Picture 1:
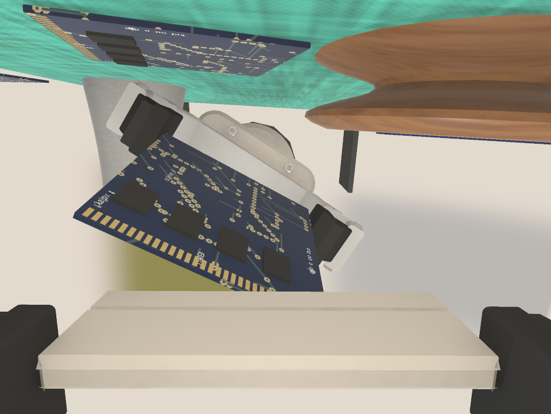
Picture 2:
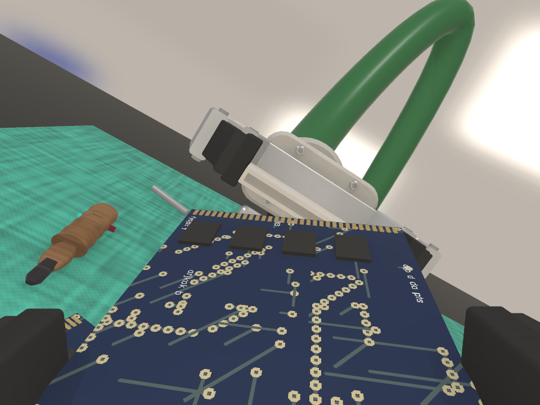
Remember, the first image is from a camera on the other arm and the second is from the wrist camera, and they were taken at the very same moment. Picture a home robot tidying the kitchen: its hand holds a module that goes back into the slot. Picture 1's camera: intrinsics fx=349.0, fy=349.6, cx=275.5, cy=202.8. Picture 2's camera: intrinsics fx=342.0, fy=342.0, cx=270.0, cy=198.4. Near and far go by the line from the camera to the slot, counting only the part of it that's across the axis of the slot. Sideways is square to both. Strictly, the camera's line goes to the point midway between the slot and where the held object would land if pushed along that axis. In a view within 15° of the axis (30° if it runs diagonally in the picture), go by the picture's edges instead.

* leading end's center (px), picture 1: (212,278)
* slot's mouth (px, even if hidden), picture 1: (270,303)
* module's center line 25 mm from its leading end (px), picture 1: (225,226)
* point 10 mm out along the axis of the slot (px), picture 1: (270,284)
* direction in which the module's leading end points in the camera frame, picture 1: [0.00, 0.43, -0.90]
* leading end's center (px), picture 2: (293,220)
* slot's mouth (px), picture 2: (330,229)
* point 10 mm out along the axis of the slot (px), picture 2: (335,237)
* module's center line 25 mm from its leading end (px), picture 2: (286,264)
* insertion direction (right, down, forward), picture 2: [0.00, -0.18, 0.98]
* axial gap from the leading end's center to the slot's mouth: 7.2 mm
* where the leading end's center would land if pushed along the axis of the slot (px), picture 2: (291,215)
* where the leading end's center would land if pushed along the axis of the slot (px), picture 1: (206,291)

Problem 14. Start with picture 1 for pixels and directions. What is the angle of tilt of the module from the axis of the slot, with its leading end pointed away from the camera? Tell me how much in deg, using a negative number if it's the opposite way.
14.9

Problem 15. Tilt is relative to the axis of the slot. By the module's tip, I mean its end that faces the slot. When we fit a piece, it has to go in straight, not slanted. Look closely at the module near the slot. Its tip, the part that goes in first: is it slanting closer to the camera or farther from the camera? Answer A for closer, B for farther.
B

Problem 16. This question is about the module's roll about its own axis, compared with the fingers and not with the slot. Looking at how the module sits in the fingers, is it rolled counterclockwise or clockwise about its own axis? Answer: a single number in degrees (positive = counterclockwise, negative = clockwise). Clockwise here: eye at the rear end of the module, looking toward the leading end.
-1.8

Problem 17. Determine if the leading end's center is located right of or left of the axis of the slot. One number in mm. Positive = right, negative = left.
-14.1

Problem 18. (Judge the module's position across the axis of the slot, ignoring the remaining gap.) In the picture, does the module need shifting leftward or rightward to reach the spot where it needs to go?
It needs shifting rightward.

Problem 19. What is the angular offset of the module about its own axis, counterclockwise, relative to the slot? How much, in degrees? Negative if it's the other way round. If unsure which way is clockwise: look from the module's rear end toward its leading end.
29.6

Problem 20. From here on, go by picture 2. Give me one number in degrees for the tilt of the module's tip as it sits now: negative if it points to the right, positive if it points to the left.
-12.6°

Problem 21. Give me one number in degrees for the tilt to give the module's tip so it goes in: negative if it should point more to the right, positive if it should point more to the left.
+12.6°
